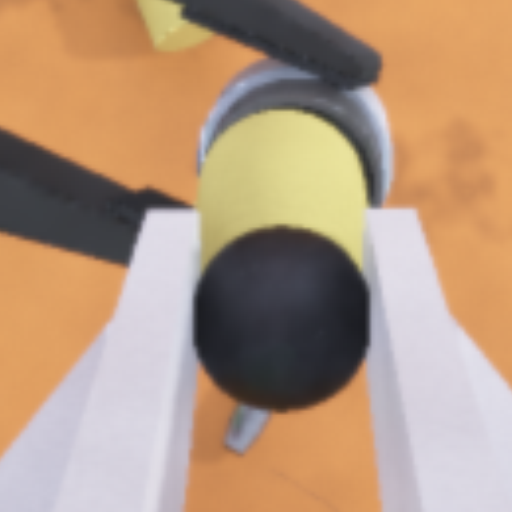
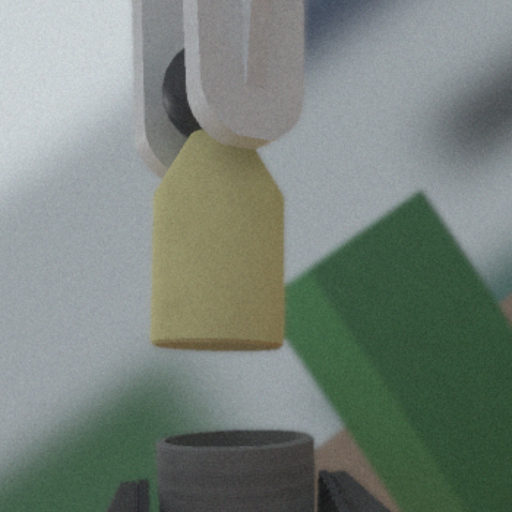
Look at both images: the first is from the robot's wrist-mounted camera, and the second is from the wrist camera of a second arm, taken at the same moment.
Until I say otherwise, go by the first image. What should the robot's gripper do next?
Swing the gripped component's rear end 2 deg to the left and 5 deg toward the top of the picture, pivoting on its leading end. Shift the gripped component 1 mm to the right and 3 mm toward the bottom of the picture. Then push it straight in.
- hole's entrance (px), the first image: (291, 186)
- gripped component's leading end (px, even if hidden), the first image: (281, 188)
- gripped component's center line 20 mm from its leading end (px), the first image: (281, 245)
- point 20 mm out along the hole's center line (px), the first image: (285, 223)
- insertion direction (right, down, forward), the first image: [0.01, -0.10, 0.99]
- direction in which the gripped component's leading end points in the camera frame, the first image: [-0.03, -0.19, 0.98]
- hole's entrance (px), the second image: (235, 437)
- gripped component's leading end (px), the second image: (216, 347)
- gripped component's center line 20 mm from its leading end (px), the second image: (218, 216)
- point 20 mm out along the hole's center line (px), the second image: (229, 306)
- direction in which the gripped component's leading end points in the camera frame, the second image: [-0.03, 1.00, -0.01]
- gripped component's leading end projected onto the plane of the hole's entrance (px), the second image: (220, 439)
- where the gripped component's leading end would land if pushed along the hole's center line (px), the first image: (285, 165)

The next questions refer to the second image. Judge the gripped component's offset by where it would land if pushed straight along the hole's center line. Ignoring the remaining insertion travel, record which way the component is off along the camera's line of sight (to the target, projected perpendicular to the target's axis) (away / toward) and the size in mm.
Toward, 2 mm

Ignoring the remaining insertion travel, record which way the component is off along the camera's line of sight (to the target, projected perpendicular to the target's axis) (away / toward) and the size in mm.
Toward, 2 mm
